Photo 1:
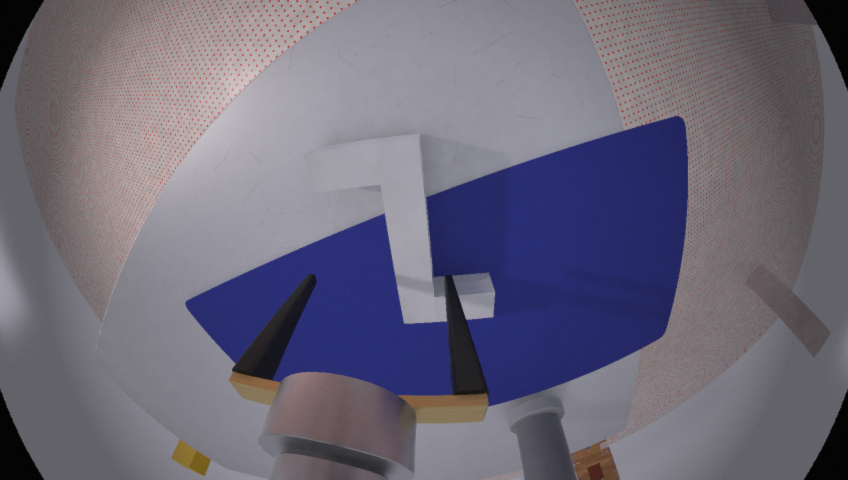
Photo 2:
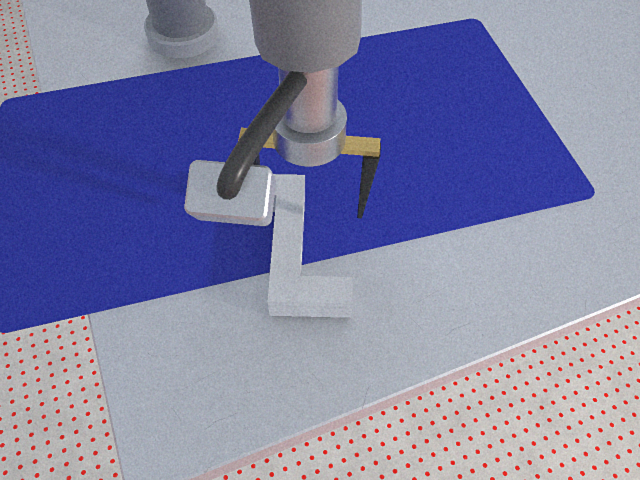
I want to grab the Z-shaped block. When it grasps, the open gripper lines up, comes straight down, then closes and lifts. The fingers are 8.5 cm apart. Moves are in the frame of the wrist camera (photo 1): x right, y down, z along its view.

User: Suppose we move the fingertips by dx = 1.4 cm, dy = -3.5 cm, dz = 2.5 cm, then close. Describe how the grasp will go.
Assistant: It's held firmly, and lifts cleanly.

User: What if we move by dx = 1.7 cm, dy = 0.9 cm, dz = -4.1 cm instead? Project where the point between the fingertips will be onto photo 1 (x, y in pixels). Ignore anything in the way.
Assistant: (398, 309)

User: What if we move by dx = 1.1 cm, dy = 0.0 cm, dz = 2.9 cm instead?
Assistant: (398, 273)

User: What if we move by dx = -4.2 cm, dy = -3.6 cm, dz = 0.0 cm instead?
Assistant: (315, 224)

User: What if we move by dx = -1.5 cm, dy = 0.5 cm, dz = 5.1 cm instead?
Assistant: (369, 276)
